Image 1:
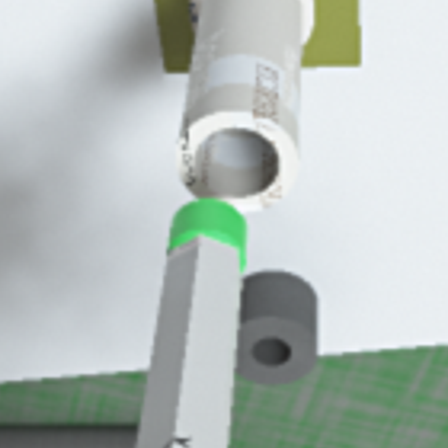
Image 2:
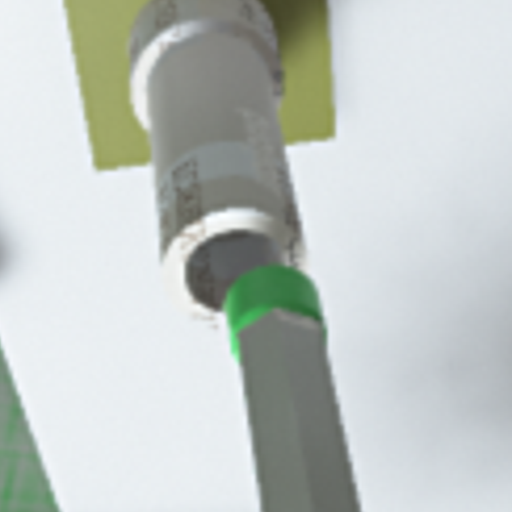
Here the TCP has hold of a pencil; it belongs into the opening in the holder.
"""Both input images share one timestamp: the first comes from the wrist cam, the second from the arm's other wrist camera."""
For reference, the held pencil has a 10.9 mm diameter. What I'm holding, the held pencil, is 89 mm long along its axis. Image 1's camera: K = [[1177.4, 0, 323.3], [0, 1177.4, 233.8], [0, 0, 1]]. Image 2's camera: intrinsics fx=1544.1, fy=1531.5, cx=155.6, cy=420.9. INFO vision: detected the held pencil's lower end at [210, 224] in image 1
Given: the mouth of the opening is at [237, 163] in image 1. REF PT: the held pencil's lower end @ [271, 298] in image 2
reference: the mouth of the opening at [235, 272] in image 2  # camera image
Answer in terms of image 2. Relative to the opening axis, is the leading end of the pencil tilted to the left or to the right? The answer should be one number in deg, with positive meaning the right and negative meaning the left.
0
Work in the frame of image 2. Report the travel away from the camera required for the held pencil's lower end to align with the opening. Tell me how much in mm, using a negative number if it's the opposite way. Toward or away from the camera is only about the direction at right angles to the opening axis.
3
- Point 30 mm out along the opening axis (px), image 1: [223, 300]
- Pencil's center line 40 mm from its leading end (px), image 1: [184, 440]
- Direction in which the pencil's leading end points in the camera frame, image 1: [0.00, -0.62, 0.78]
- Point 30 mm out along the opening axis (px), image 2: [260, 433]
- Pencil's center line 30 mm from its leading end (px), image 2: [302, 474]
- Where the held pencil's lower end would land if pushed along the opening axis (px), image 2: [262, 247]
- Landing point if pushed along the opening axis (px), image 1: [215, 181]
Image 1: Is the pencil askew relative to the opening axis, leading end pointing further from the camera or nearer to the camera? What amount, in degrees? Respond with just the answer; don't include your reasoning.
0°
